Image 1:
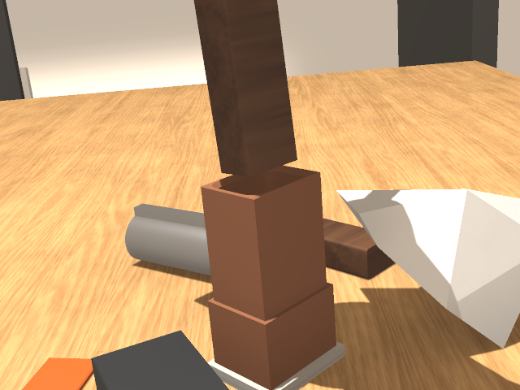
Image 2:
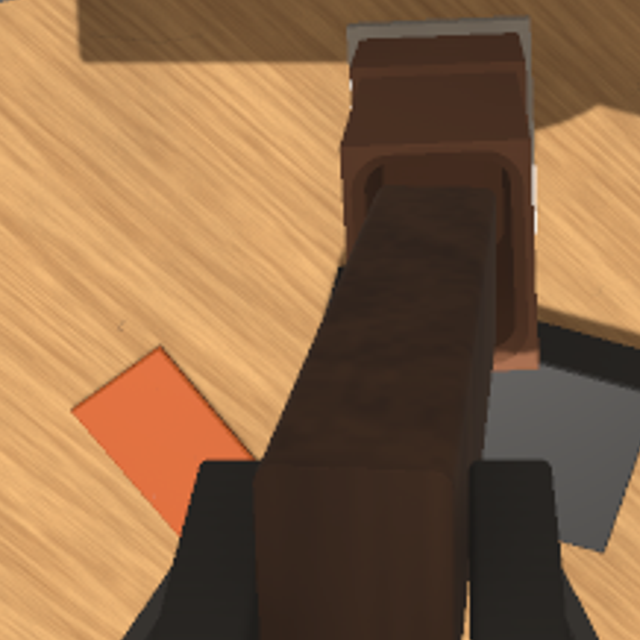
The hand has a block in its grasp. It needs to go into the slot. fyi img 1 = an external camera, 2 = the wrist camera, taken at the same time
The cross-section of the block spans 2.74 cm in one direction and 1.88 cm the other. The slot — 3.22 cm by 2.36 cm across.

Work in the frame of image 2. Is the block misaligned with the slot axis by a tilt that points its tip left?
no
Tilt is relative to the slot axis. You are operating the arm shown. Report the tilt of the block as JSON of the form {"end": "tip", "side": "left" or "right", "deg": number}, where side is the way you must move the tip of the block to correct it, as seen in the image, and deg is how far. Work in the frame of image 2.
{"end": "tip", "side": "left", "deg": 4.4}
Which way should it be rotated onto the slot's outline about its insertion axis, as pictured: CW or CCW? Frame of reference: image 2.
CCW
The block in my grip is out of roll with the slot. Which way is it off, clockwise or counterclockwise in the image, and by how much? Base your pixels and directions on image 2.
Clockwise, by 2.5°.
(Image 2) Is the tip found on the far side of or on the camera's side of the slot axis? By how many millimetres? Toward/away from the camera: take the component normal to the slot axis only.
0 mm
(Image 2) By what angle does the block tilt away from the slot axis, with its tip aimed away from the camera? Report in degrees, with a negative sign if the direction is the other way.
-0.4
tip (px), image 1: [259, 166]
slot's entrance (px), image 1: [261, 178]
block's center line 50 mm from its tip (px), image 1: [241, 41]
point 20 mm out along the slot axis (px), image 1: [257, 131]
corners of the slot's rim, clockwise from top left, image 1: [212, 185], [267, 165], [308, 172], [253, 194]
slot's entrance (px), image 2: [440, 261]
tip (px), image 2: [436, 269]
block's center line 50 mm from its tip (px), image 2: [400, 415]
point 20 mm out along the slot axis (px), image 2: [439, 308]
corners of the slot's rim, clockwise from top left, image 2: [362, 168], [510, 161], [517, 351], [373, 357]
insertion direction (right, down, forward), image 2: [0.00, -0.19, 0.98]
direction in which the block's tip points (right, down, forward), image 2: [0.08, -0.20, 0.98]
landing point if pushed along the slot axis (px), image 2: [436, 258]
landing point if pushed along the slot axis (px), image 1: [260, 178]
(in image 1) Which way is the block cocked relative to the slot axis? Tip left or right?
right
